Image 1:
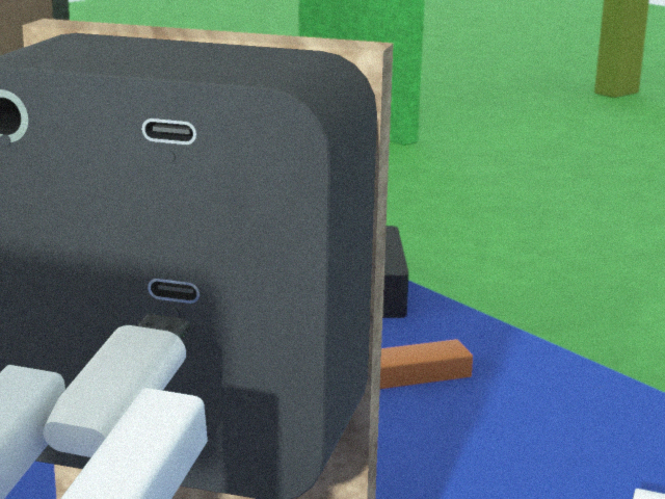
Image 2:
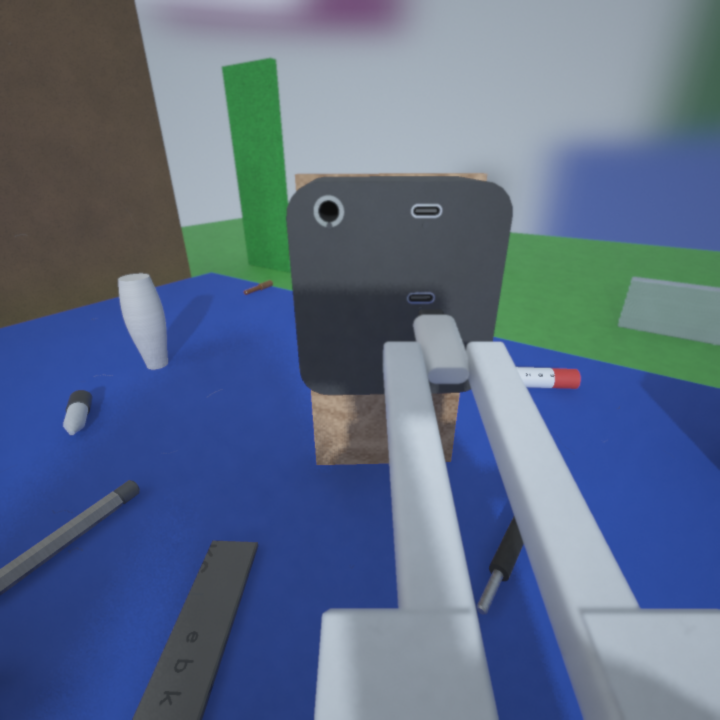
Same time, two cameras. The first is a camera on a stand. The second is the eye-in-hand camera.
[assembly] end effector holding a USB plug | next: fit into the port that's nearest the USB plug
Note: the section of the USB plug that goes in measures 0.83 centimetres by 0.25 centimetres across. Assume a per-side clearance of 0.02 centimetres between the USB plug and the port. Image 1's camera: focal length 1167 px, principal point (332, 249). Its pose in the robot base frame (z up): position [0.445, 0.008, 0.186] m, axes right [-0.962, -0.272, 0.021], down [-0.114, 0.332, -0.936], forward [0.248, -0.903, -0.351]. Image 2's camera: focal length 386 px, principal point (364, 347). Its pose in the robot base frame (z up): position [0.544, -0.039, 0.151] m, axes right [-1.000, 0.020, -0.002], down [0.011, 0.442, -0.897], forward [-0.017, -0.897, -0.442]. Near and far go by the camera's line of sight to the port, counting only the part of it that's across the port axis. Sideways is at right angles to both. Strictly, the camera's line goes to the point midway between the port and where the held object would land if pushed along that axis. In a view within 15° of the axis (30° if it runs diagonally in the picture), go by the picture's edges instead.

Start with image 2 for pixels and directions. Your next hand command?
Swing the USB plug's tail end 6° right and 7° towards the camera, pivoting on its tip. Shift the USB plug 0.0008 m left and 0.0031 m towards the camera. Then guide it straight in.
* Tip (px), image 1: (168, 321)
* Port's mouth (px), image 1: (173, 290)
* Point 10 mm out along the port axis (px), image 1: (150, 312)
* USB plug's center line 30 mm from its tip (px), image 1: (86, 427)
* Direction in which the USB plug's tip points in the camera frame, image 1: [0.29, -0.47, 0.83]
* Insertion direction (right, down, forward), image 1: [0.26, -0.33, 0.91]
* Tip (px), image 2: (430, 312)
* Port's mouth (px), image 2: (420, 298)
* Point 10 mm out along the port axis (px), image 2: (425, 308)
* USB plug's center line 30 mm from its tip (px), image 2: (446, 368)
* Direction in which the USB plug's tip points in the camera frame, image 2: [0.00, -0.58, 0.82]
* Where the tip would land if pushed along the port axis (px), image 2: (426, 304)
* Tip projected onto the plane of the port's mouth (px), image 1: (185, 304)
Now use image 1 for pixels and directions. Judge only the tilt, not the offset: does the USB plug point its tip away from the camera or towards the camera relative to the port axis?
Towards
